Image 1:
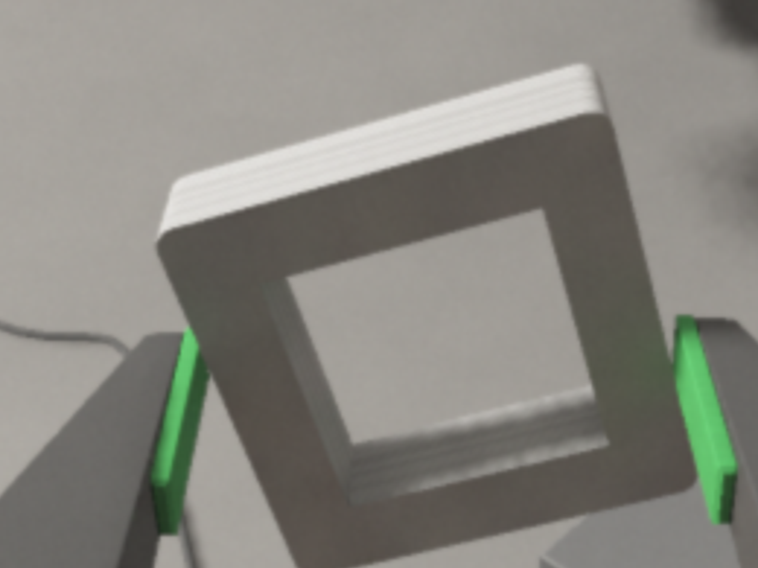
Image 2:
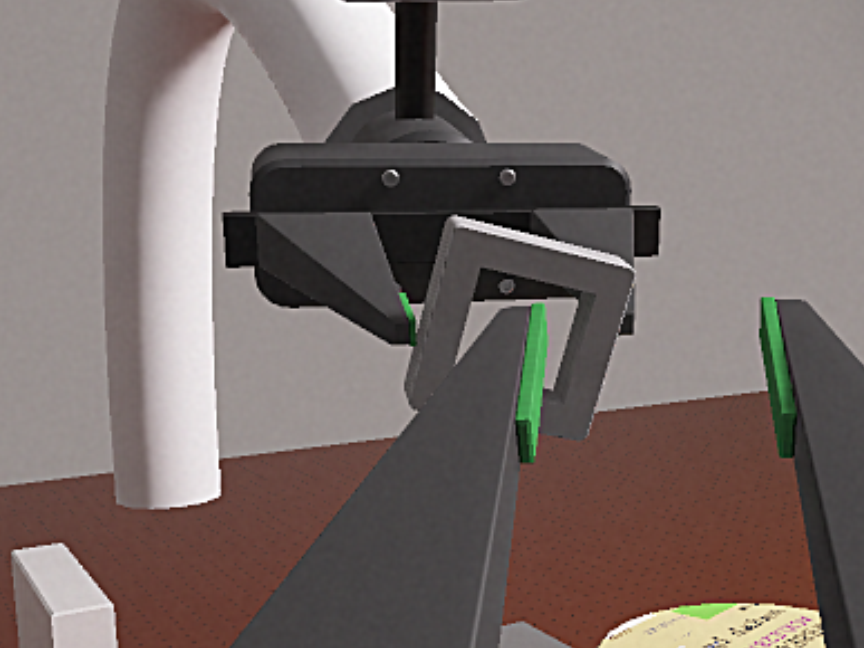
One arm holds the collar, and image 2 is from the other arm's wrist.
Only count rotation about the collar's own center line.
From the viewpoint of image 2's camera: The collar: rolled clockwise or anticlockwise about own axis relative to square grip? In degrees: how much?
Clockwise, 15°

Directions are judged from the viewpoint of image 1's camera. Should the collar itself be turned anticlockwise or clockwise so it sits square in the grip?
Clockwise

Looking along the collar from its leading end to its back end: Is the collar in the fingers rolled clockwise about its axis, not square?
Yes

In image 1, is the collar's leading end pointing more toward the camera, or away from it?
Away
